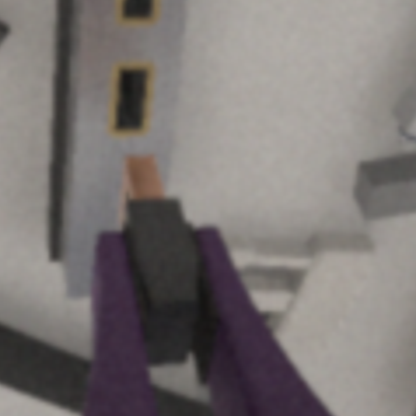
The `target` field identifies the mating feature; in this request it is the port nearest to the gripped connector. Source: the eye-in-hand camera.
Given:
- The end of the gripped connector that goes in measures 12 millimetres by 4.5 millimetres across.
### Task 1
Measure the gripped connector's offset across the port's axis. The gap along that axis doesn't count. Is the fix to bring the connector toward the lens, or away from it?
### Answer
Toward the lens, 4.5 mm.
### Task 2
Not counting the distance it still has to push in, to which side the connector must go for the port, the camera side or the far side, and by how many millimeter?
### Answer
To the camera side, 4.5 mm.
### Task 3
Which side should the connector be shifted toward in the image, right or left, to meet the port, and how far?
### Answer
Right, 2.4 mm
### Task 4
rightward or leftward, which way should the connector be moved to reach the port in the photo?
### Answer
rightward
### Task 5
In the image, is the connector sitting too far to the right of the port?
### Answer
No
